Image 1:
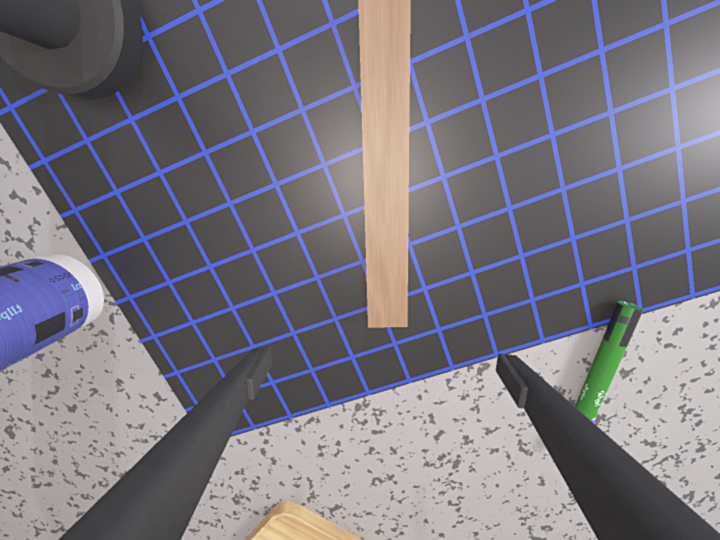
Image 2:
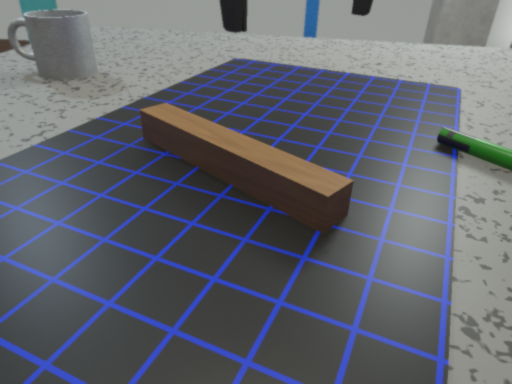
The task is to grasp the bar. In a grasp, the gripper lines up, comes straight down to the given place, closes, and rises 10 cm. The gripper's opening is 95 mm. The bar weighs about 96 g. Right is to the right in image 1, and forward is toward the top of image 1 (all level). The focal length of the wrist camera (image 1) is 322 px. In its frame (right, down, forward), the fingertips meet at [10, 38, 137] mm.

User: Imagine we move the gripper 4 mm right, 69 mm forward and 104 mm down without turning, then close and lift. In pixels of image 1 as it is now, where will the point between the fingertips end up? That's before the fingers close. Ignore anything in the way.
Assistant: [385, 181]

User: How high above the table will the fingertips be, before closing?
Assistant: 16 mm

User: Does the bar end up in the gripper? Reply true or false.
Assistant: true

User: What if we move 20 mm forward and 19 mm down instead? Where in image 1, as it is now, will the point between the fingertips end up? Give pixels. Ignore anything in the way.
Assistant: [382, 298]

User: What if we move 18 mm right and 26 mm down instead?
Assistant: [417, 330]
